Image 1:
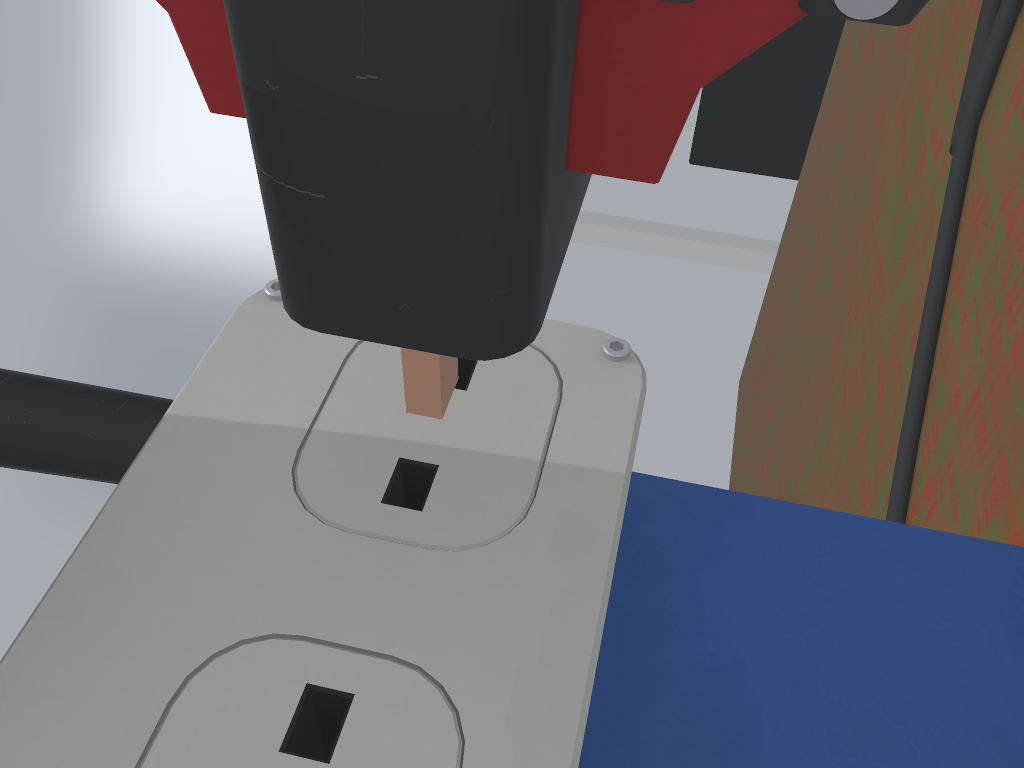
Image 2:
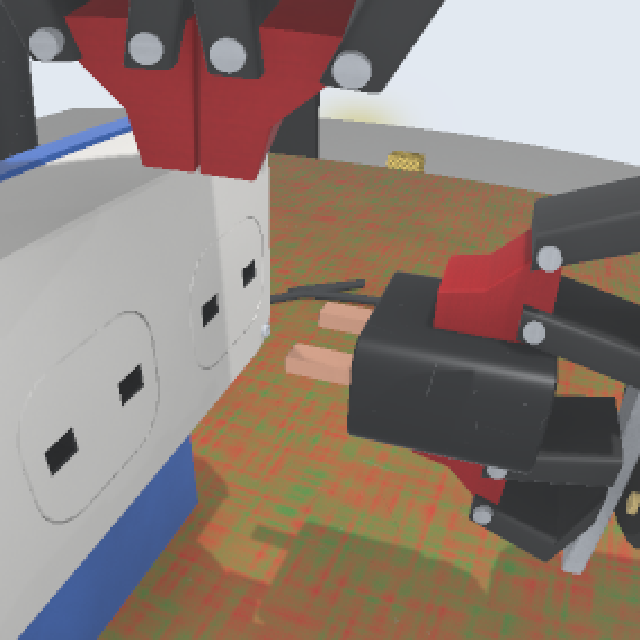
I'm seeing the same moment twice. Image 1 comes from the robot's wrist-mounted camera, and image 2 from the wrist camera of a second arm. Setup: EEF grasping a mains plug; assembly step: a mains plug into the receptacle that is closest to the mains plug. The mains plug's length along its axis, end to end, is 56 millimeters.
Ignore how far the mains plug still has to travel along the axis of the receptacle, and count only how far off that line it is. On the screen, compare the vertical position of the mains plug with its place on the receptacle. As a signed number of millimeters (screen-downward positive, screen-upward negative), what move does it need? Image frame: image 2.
-6.8 mm
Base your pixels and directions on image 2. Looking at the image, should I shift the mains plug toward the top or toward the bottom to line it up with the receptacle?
Shift it toward the top of the image.
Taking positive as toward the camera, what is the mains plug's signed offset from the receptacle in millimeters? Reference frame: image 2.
+1.3 mm
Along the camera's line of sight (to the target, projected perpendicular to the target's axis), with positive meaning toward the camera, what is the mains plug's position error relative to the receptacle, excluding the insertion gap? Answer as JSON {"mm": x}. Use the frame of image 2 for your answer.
{"mm": 1.3}
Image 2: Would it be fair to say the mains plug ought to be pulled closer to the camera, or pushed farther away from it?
pushed
